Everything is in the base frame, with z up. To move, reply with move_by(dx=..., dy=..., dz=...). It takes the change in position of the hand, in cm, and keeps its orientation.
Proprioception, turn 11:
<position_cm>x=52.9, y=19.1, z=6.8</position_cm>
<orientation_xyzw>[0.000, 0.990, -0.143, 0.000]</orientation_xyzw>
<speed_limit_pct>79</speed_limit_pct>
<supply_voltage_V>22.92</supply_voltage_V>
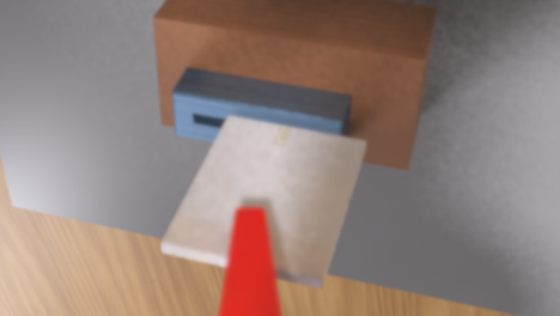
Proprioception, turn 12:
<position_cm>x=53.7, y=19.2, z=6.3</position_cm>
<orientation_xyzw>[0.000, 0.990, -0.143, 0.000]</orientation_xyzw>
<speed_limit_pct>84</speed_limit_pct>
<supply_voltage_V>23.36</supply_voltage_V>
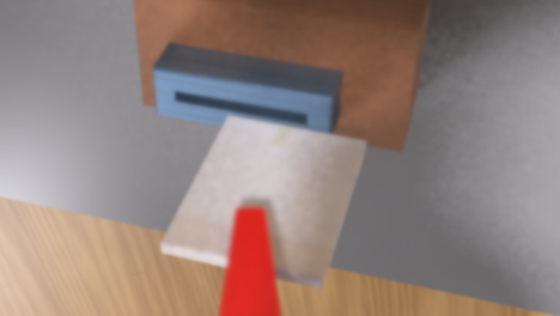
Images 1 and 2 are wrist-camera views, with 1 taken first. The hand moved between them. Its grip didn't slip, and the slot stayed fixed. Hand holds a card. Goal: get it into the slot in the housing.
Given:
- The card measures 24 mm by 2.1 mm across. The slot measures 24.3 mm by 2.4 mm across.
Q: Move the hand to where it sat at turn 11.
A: move_by(dx=-0.8, dy=-0.1, dz=0.5)

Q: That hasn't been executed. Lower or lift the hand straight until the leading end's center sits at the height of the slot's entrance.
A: move_by(dx=0.0, dy=0.0, dz=-0.4)
